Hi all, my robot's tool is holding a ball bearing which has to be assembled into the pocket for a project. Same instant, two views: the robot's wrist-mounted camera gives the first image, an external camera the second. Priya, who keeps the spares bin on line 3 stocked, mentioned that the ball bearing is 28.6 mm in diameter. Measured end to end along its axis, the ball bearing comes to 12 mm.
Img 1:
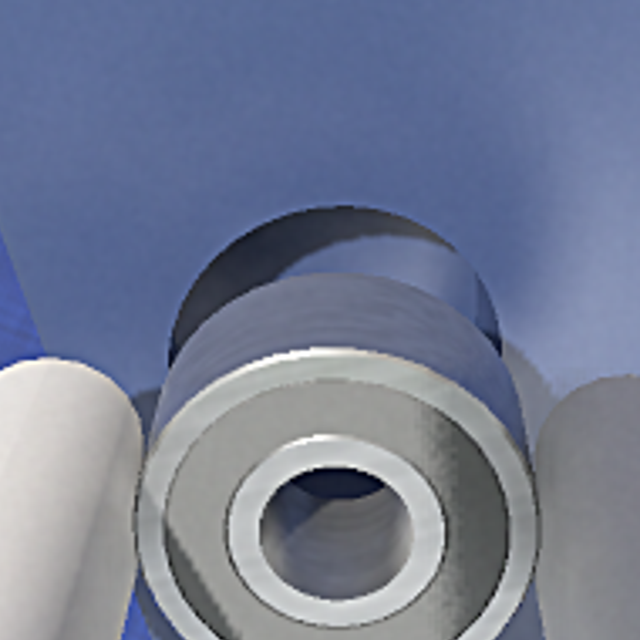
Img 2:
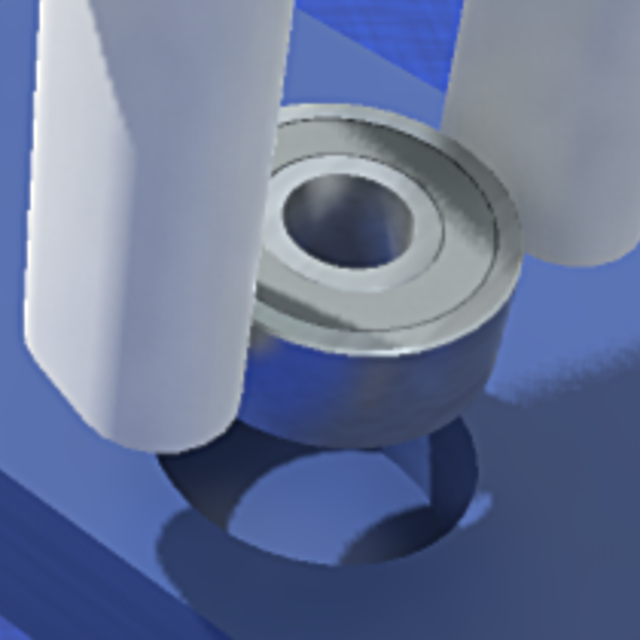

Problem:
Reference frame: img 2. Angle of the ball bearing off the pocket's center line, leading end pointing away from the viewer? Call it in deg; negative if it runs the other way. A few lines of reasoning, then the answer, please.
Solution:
If it were straight, the ball bearing would be seen about 49° from end-on
It's seen about 43° from end-on
Its rear end leans 49 - 43 = 6° toward the viewer, so its leading end points away from the viewer
Final answer: +6

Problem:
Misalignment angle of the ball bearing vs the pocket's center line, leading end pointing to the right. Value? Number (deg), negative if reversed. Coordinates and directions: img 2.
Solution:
+2
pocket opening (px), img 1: [336, 363]
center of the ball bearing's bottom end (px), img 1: [339, 439]
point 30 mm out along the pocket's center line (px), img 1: [375, 576]
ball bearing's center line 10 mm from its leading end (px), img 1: [336, 520]
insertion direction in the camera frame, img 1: [-0.08, -0.22, 0.97]
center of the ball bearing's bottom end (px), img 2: [329, 316]
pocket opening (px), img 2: [313, 439]
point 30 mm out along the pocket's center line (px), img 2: [385, 176]
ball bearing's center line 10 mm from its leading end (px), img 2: [345, 234]
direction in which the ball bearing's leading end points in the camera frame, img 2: [-0.05, 0.72, 0.70]
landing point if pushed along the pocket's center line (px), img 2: [297, 435]
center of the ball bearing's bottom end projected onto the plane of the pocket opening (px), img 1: [324, 353]
